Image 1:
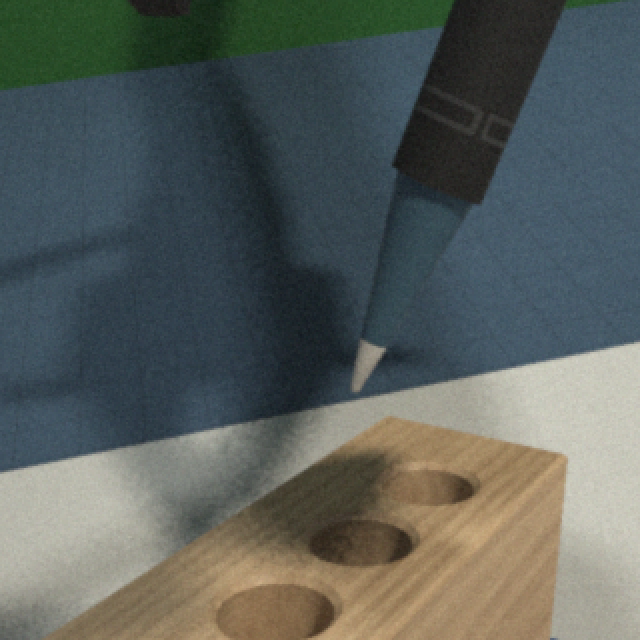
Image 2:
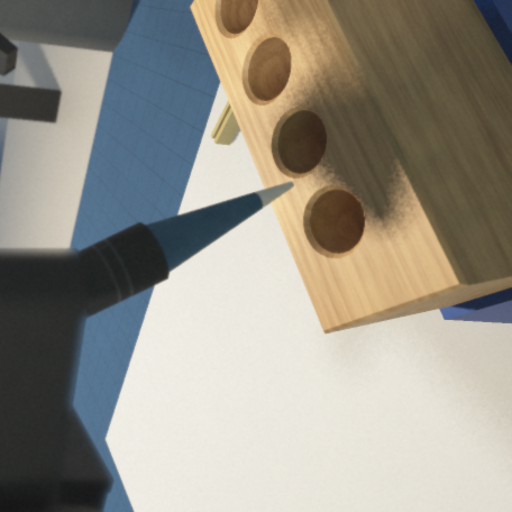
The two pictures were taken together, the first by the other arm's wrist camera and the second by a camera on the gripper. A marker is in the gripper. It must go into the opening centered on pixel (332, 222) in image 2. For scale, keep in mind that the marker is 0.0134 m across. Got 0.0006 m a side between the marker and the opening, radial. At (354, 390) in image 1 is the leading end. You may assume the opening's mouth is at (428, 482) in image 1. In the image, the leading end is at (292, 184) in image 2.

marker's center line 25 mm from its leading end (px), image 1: (417, 231)
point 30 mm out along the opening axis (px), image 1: (434, 294)
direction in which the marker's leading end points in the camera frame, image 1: [-0.39, 0.85, 0.36]
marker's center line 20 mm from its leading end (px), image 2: (203, 226)
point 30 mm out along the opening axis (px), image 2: (216, 242)
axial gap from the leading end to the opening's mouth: 15.6 mm
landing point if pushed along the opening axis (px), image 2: (353, 174)
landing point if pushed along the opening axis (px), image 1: (354, 485)
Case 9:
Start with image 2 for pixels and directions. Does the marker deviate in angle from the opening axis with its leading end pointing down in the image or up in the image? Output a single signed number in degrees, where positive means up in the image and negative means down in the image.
16.7
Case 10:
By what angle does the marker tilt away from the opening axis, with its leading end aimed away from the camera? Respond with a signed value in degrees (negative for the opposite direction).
-12.7
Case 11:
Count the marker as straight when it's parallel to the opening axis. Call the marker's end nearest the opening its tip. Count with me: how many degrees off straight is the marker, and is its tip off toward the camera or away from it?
12.7 degrees, toward the camera.
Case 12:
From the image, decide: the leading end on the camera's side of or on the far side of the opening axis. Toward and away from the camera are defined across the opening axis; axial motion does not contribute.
camera's side
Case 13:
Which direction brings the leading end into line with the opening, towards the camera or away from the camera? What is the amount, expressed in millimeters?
6.6 mm away
